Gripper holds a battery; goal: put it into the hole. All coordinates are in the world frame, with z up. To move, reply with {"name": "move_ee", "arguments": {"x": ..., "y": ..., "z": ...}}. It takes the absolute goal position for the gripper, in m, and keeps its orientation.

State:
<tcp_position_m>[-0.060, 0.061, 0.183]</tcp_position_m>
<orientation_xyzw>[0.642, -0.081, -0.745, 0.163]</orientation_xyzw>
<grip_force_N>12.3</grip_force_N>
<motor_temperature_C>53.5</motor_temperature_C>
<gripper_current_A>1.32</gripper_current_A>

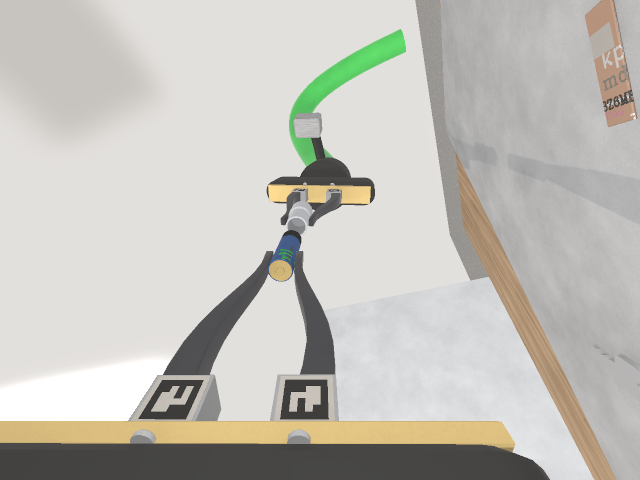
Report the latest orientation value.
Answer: [0.642, -0.081, -0.745, 0.163]
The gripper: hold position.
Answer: {"name": "move_ee", "arguments": {"x": -0.060, "y": 0.061, "z": 0.183}}
